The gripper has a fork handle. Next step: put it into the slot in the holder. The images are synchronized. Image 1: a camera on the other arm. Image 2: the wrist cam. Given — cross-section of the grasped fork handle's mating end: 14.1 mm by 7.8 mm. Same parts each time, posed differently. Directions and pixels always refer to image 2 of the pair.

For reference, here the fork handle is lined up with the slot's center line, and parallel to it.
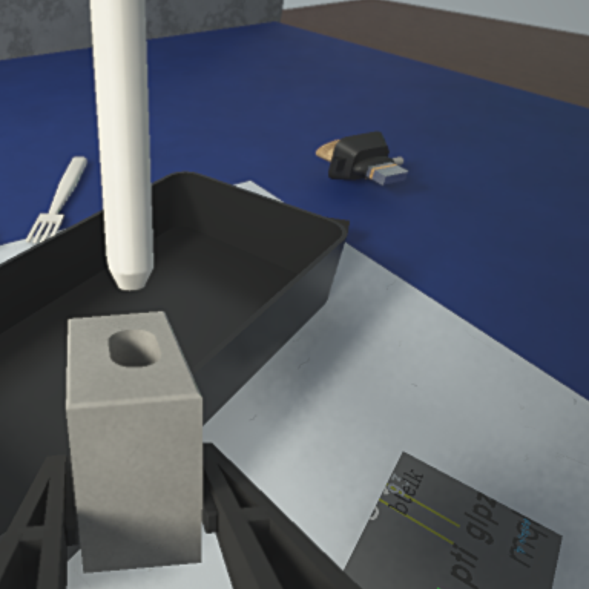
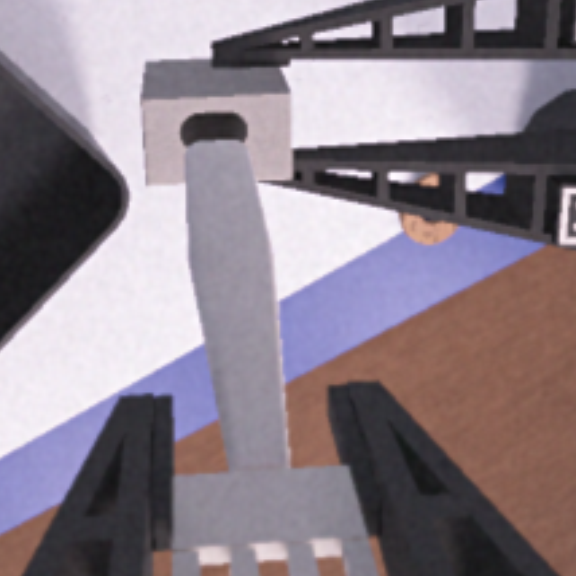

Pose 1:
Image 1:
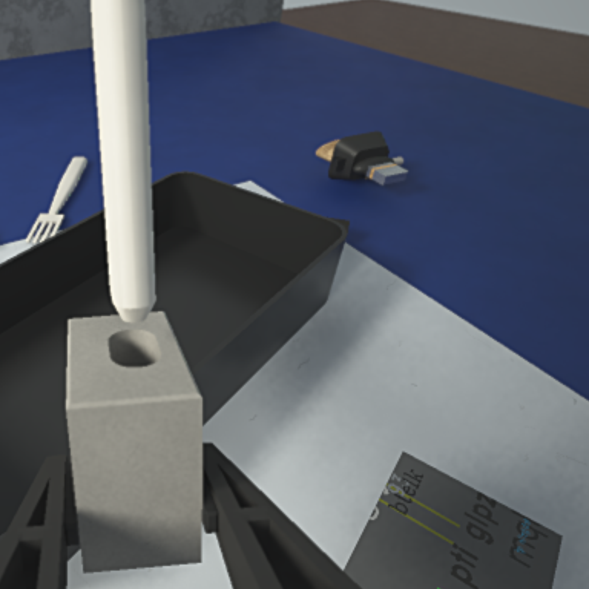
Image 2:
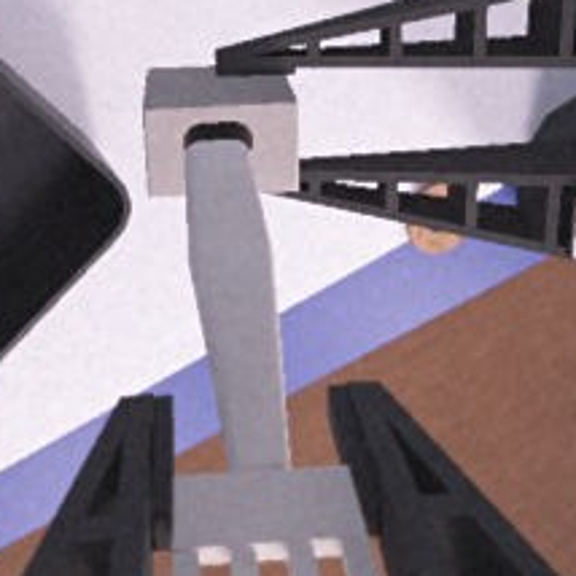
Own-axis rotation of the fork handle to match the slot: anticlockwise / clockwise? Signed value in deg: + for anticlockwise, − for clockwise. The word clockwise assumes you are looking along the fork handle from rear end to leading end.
0
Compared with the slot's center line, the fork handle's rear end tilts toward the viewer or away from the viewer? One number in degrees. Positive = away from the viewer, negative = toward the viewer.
0
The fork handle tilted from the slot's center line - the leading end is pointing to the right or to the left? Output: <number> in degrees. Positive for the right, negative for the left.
0
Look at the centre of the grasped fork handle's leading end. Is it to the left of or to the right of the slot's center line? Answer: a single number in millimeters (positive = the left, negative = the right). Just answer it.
1

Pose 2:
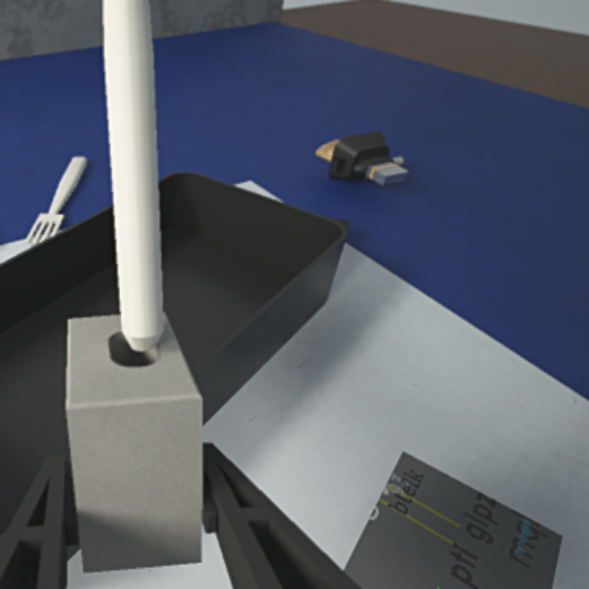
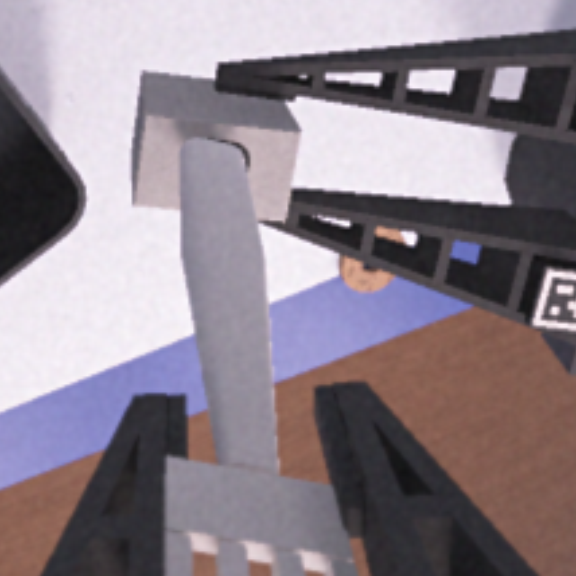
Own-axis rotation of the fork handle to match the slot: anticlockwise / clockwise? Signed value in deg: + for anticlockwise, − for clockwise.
5
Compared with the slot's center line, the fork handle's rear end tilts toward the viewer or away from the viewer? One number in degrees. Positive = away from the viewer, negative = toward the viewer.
-1
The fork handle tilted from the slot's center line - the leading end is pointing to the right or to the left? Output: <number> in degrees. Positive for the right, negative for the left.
3
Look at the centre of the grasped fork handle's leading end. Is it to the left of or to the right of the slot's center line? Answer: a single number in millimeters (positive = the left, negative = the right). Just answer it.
0

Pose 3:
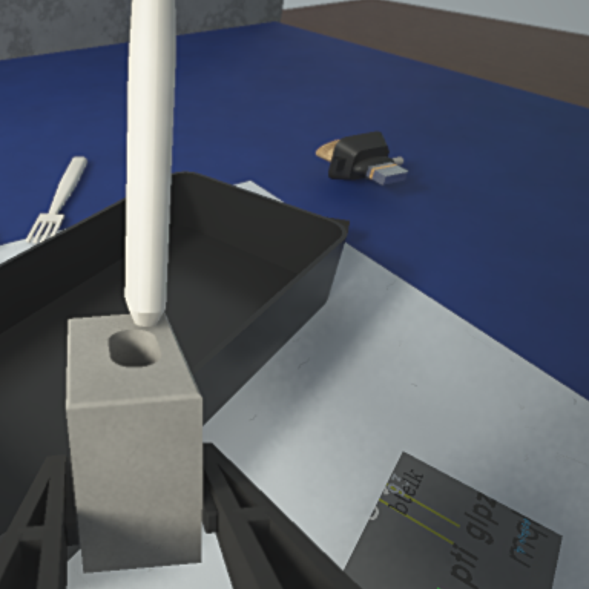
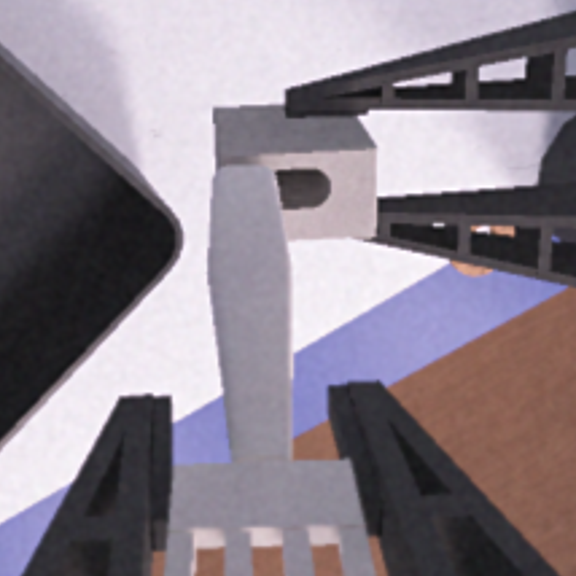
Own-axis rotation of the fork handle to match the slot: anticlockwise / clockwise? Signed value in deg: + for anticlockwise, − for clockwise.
0
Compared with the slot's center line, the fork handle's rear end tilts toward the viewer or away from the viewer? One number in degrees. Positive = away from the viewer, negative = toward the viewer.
-5
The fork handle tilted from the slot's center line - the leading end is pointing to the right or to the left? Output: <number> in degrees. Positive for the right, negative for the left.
2
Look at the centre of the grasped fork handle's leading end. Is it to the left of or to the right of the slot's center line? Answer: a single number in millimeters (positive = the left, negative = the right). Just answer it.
10

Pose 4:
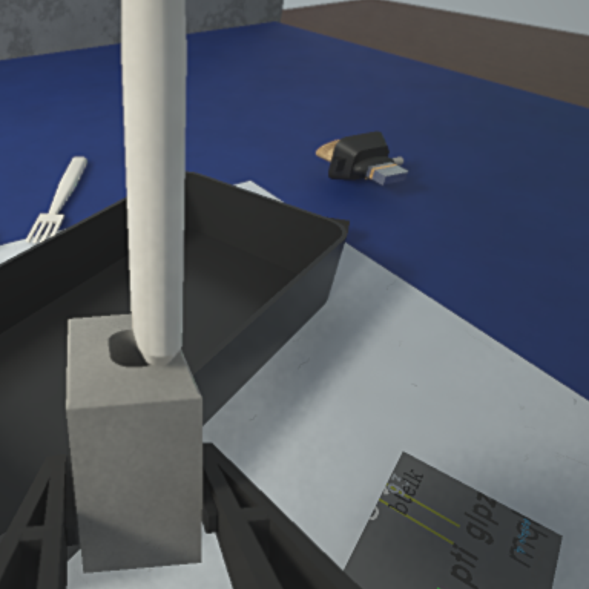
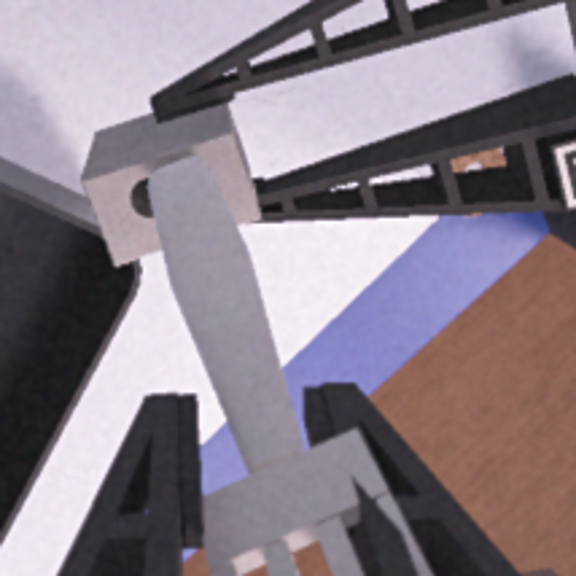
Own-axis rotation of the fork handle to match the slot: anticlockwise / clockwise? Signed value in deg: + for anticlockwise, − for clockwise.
-2
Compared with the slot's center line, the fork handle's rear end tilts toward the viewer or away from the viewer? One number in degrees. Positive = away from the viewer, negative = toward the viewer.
-2
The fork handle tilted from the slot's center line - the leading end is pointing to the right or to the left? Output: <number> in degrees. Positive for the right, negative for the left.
-6
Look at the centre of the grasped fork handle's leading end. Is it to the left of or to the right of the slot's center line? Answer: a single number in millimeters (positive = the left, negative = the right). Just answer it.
-3

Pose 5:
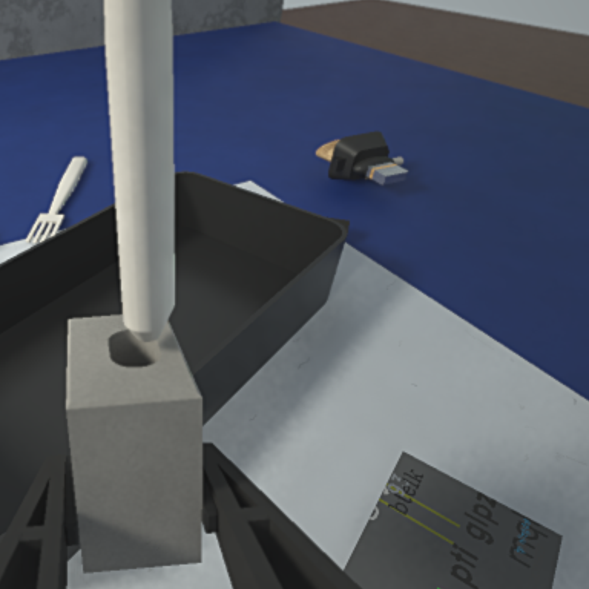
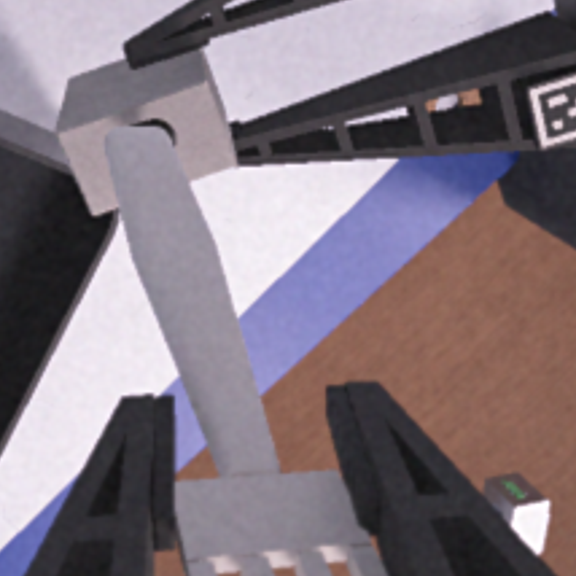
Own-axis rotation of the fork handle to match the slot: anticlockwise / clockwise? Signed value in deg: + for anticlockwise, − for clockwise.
25
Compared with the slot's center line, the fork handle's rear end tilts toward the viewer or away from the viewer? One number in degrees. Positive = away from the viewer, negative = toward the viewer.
-2
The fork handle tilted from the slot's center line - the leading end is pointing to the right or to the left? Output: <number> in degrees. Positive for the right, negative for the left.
-8
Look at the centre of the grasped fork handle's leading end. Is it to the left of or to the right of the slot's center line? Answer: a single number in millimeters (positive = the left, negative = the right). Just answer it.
1
